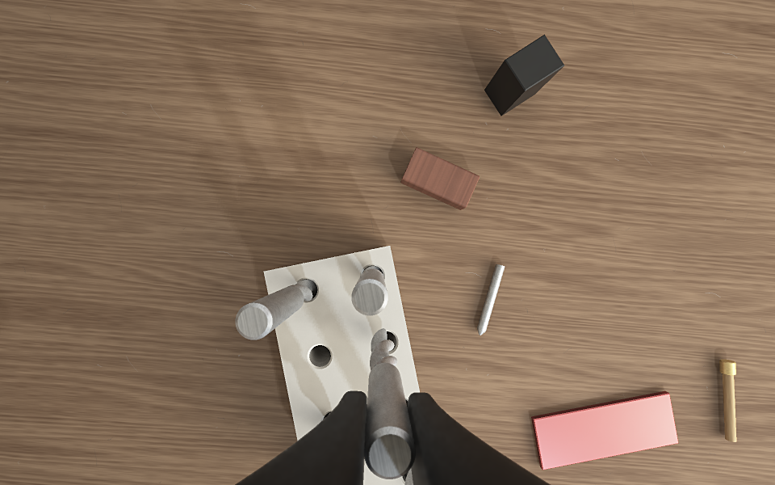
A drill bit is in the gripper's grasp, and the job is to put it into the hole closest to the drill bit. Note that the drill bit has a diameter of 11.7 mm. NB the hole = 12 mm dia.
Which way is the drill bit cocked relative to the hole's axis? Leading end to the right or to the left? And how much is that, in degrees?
0 degrees
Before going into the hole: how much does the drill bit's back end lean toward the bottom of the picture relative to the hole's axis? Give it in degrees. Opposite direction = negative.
-1
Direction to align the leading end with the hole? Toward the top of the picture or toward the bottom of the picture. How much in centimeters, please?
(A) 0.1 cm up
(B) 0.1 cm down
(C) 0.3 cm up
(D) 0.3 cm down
D
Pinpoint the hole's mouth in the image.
(386, 342)
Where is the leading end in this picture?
(382, 338)
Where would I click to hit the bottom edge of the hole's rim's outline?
(386, 353)
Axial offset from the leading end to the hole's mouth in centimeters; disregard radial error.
Hard to tell when looking along the axis: probably 0.1 to 2.4 cm. A look from the side would help.
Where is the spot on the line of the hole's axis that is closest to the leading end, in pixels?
(386, 344)
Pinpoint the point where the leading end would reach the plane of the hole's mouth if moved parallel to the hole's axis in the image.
(381, 336)
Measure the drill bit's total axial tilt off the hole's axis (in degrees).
1 degree
